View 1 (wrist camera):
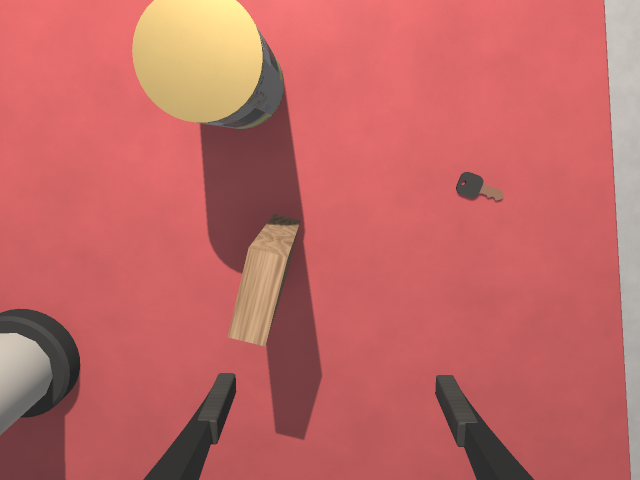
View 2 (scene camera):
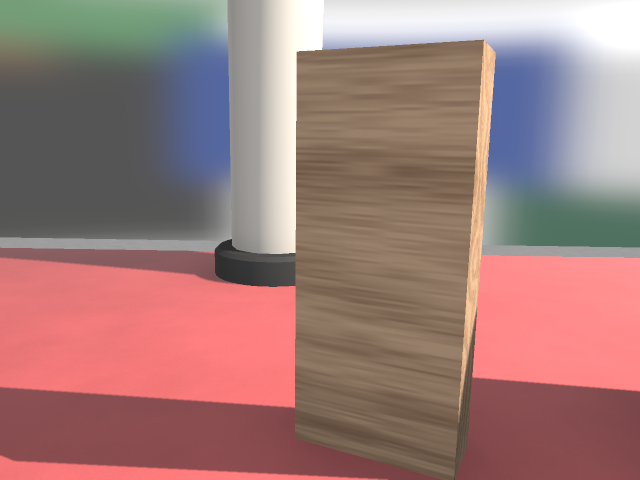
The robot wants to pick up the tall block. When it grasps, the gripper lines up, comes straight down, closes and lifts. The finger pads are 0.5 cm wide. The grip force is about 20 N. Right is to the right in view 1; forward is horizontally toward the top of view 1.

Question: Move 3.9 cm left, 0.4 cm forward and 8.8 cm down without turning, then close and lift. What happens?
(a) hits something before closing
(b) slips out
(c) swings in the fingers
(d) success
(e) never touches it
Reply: e

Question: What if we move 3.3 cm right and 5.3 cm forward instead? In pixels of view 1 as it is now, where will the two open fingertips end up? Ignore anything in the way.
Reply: (327, 241) and (540, 242)

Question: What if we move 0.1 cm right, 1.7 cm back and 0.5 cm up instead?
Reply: (238, 432) and (440, 434)

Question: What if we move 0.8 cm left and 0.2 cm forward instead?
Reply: (214, 378) and (413, 380)

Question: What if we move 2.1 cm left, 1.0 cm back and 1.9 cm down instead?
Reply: (195, 382) and (372, 384)
